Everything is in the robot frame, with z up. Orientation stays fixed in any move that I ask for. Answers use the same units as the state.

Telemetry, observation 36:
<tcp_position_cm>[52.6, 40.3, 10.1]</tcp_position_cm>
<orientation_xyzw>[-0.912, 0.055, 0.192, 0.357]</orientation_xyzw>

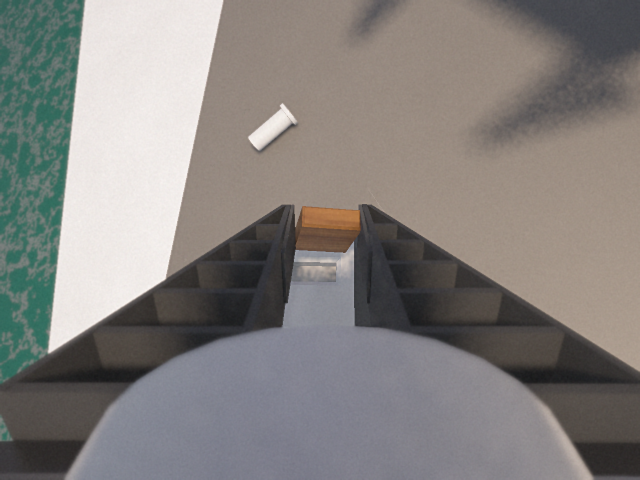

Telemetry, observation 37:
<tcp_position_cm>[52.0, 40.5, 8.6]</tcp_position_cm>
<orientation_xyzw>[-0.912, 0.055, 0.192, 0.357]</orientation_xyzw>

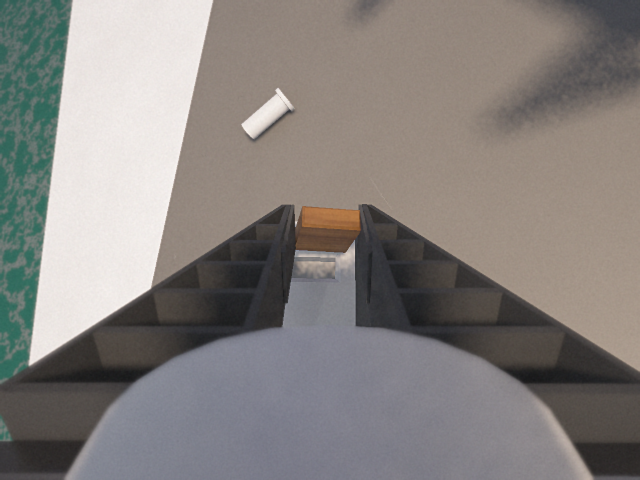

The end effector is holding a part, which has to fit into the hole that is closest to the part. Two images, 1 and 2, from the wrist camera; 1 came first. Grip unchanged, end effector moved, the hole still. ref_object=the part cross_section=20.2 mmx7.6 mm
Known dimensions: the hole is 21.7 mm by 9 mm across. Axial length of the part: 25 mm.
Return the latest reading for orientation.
[-0.912, 0.055, 0.192, 0.357]
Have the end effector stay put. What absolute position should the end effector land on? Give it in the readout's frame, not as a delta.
[52.0, 40.5, 8.6]
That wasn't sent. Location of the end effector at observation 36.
[52.6, 40.3, 10.1]
